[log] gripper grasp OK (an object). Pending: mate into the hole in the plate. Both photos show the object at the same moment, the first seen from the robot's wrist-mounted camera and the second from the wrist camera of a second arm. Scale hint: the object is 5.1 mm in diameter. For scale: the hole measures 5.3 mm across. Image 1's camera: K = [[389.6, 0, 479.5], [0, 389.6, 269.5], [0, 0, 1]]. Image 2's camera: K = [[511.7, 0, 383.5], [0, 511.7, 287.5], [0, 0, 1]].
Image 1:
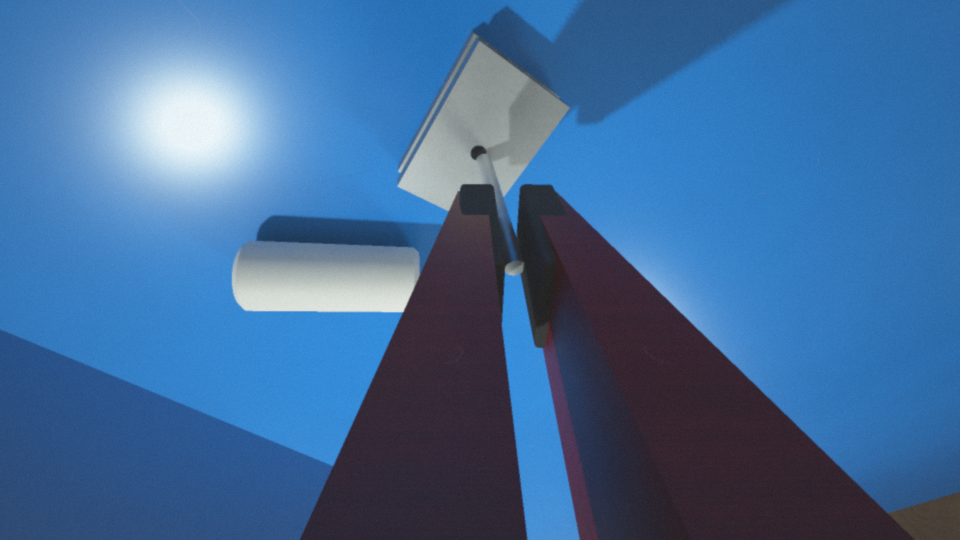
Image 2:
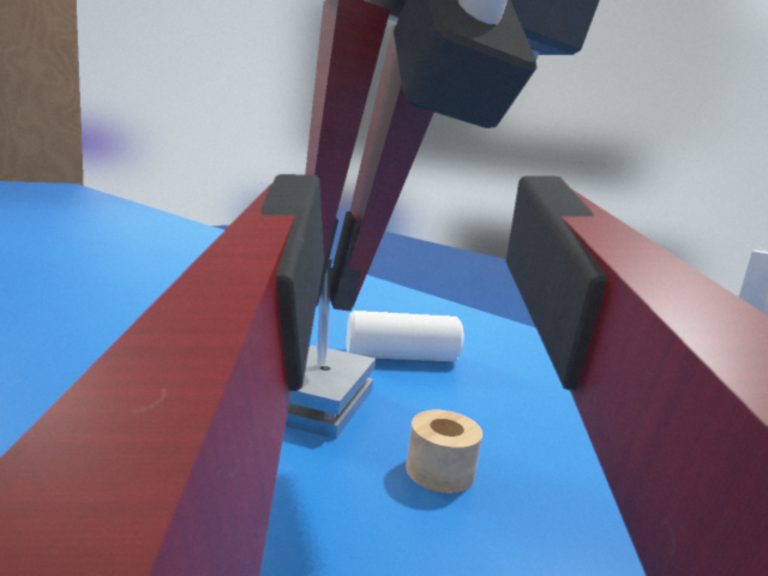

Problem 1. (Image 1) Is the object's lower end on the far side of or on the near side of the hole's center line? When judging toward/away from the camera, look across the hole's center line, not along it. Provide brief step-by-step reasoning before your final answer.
Image 1: tip at [483, 160], hole at [478, 153]
Image 2: tip at [321, 362], hole at [325, 368]
Let g be the gap along the axis, d the offset away from image 1's camera, and s the offset to the right in image 1
s ≈ 0.8 mm
In image 1 it looks 2.8 mm out along the axis: 0.42 g + 0.91 d - 0.01 s = 2.8
In image 2 it looks 2.3 mm out along the axis: 0.91 g + 0.35 d - 0.21 s = 2.3
Solving: g = 1.9 mm, d = 2.2 mm
So: Far side
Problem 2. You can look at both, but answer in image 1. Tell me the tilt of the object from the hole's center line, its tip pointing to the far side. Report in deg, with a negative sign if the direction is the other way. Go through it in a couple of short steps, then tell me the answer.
If it were straight, the object would be seen about 26° from end-on
It's seen about 32° from end-on
Its rear end leans 32 - 26 = 6° to the far side, so its tip points to the near side
So: -6
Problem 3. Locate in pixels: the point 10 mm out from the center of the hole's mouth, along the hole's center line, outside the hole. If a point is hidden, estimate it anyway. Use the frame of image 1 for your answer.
[482, 166]
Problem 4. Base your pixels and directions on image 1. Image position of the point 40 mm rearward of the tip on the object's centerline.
[508, 243]
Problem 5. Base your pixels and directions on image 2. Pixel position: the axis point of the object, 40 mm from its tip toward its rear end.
[325, 277]
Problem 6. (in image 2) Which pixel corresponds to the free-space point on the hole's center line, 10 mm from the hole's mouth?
[327, 348]
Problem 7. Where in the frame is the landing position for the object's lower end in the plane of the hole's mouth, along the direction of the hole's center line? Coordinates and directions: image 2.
[321, 366]
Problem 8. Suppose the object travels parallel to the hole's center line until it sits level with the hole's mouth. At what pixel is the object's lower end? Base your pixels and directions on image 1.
[482, 158]
